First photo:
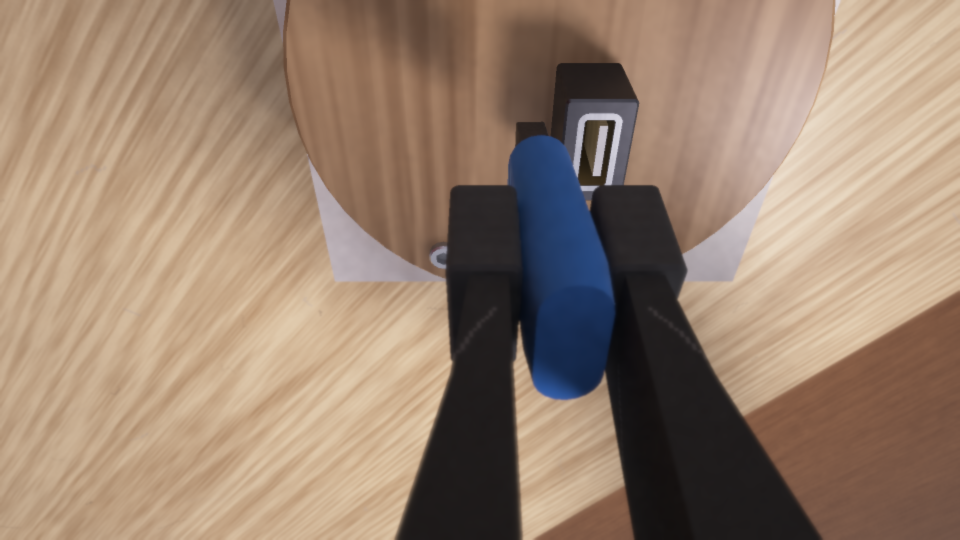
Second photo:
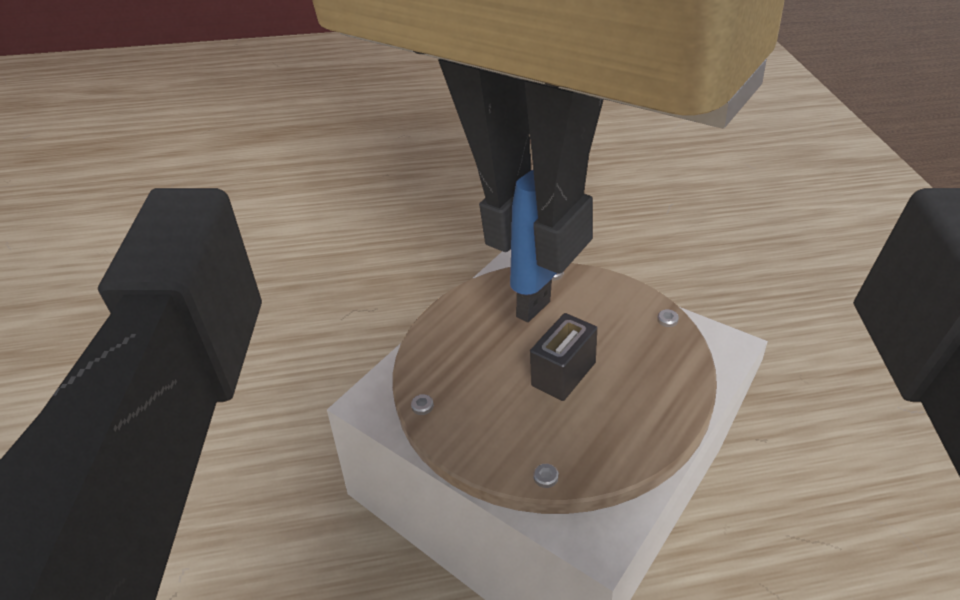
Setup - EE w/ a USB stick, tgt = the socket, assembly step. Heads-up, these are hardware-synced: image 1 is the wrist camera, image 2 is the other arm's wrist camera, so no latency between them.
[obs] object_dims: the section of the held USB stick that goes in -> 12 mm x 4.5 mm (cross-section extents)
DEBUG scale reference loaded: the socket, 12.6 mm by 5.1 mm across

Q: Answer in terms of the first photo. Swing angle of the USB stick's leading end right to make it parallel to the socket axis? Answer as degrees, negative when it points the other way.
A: 3
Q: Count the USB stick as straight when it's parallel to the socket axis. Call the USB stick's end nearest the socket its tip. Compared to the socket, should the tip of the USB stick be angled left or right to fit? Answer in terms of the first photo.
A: Right.
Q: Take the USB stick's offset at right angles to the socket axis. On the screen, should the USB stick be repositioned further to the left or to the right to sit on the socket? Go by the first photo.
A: It should be repositioned further to the right.
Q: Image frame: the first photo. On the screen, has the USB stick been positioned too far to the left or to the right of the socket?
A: It has been positioned too far to the left.
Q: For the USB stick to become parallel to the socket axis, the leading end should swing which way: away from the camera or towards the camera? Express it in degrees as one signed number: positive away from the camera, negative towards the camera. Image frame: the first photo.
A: -4
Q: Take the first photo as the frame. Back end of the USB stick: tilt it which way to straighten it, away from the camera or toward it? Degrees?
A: Away from the camera, 4°
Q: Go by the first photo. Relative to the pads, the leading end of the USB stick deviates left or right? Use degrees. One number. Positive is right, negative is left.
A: -2
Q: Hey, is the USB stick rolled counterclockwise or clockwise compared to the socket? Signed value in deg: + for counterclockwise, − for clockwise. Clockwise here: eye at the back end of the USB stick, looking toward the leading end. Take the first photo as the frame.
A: 0
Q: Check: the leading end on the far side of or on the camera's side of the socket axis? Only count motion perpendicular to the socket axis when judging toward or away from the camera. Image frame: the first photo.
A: camera's side
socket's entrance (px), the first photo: (595, 154)
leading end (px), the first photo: (528, 156)
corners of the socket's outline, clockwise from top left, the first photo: (585, 119), (616, 119), (605, 185), (576, 185)
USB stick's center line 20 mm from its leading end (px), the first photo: (543, 221)
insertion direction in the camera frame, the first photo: [0.00, -0.66, 0.75]
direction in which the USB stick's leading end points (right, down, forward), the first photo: [-0.03, -0.60, 0.80]
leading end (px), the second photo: (533, 309)
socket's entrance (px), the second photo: (564, 337)
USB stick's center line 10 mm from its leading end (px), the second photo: (534, 283)
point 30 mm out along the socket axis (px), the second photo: (564, 256)
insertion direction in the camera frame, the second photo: [0.08, 0.74, 0.67]
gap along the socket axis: 3.9 mm
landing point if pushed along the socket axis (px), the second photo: (533, 319)
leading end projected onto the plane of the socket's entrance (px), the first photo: (526, 144)
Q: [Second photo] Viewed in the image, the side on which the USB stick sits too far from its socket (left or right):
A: Left
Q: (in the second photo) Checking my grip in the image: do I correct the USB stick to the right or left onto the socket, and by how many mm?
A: Right, 8.8 mm
